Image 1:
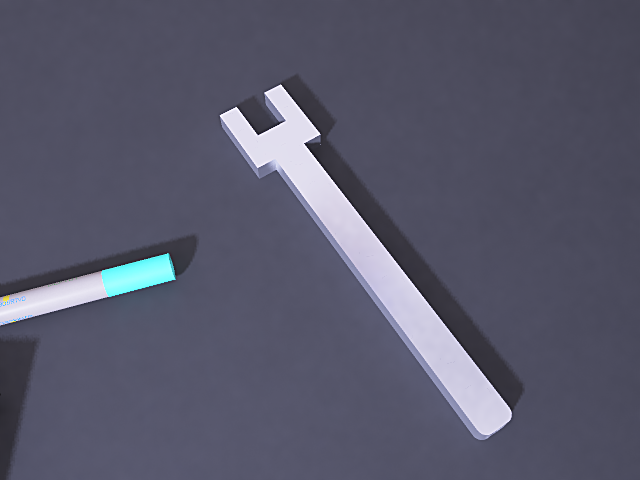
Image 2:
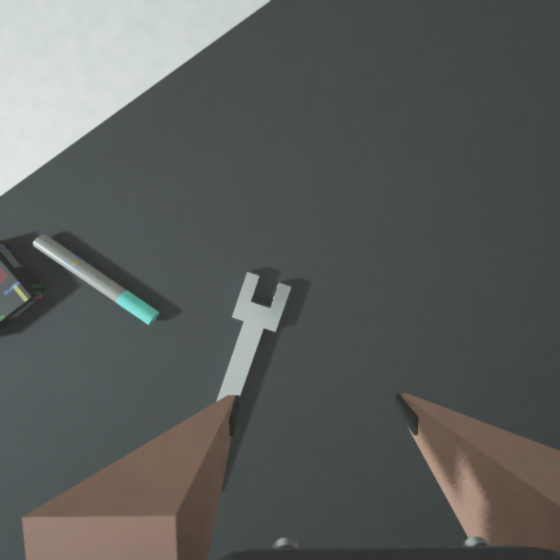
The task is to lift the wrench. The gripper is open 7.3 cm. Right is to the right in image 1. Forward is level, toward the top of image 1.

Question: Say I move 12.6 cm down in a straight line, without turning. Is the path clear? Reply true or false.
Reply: true
